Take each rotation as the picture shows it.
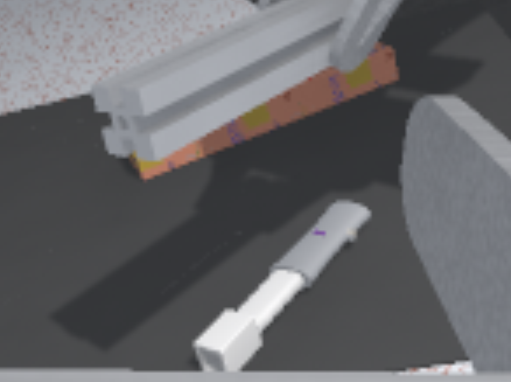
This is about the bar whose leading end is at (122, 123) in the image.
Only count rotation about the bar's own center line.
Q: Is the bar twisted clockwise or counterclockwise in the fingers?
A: Counterclockwise
